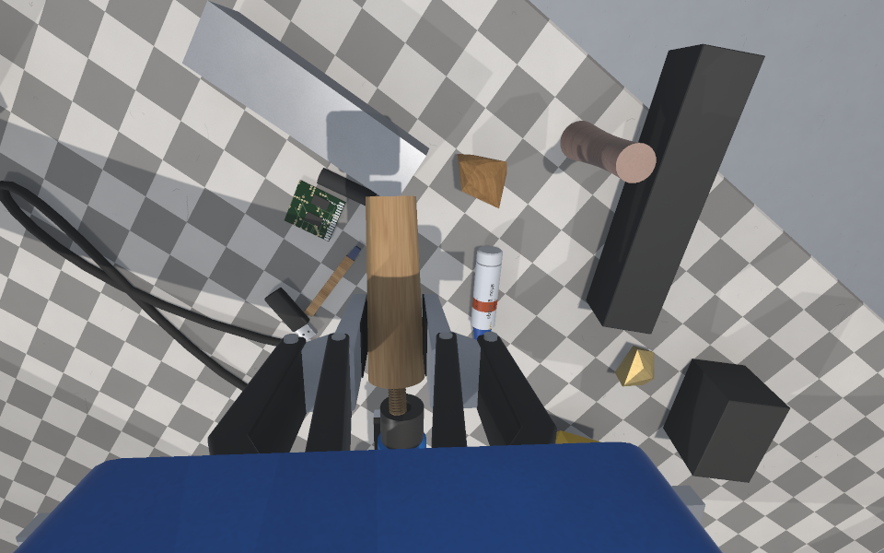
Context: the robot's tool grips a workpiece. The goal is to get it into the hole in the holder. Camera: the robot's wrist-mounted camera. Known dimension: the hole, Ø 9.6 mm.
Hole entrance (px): [402, 406]
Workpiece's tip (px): [397, 411]
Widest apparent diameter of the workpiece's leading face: 17 px
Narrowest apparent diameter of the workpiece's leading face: 8 px
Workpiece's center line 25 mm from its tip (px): [396, 357]
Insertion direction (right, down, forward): [-0.03, 0.94, 0.35]
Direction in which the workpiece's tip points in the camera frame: [0.01, 0.99, 0.17]
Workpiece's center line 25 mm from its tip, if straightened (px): [397, 362]
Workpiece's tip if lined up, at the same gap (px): [402, 399]
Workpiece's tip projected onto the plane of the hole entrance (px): [397, 418]
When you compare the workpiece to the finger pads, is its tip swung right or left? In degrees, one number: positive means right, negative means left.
2
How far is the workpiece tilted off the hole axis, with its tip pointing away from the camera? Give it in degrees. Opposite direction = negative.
-11
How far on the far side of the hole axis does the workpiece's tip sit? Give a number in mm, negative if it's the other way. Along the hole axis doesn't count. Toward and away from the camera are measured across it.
-8.4
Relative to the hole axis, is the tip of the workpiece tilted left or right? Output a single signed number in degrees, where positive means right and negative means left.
2
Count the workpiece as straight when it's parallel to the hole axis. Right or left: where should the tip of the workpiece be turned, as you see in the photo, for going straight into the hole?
left
